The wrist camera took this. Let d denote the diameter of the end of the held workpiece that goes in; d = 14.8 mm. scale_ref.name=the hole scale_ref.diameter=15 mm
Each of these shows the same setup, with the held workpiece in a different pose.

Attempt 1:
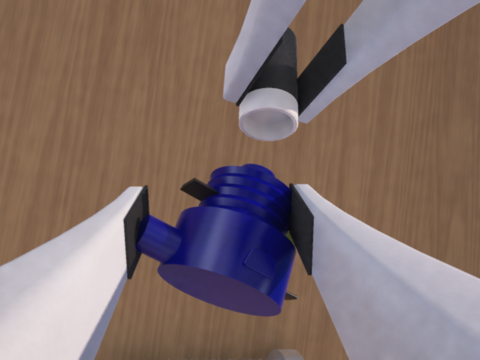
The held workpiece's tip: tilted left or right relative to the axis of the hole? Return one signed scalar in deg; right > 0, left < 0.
15
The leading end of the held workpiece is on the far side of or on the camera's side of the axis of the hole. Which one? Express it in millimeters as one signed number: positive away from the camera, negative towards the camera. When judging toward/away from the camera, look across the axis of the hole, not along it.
5.4

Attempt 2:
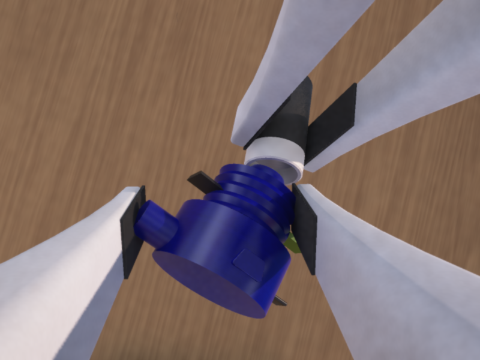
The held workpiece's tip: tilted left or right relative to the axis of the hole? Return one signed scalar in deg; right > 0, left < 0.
17
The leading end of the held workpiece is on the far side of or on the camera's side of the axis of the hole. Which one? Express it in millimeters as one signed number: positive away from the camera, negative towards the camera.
-1.5

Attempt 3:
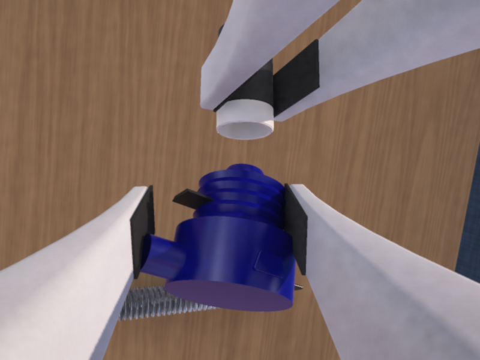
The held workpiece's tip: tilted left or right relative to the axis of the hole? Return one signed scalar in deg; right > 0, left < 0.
7
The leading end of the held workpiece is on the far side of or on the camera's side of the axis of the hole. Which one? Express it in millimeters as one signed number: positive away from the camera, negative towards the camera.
-4.5

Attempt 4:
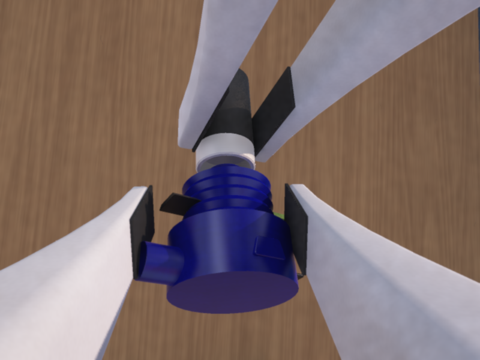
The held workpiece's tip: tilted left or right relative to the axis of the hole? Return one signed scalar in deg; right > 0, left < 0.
-1
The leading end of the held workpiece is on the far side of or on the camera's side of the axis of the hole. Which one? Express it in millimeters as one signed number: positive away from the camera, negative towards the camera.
0.0

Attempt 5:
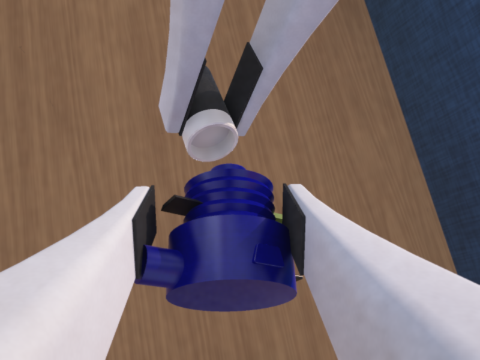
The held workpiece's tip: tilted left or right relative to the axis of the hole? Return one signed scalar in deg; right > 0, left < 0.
17
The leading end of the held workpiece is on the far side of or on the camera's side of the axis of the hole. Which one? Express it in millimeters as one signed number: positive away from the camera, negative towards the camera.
-5.3

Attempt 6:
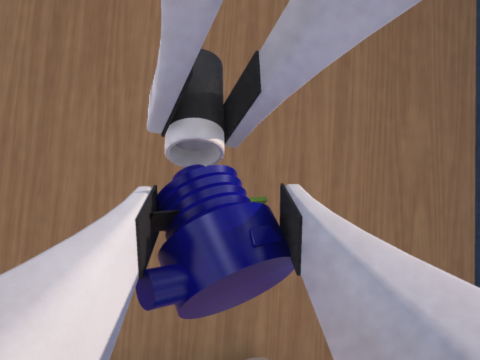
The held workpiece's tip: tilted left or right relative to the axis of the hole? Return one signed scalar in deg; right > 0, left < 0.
-22
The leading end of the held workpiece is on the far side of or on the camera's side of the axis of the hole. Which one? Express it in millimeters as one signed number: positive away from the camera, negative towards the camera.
1.9
